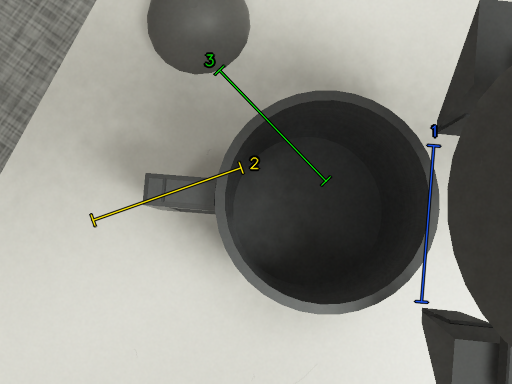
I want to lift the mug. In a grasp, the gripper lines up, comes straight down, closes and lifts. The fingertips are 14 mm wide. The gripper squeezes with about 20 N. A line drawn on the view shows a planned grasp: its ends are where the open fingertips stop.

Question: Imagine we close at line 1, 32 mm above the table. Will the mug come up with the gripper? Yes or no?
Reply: No
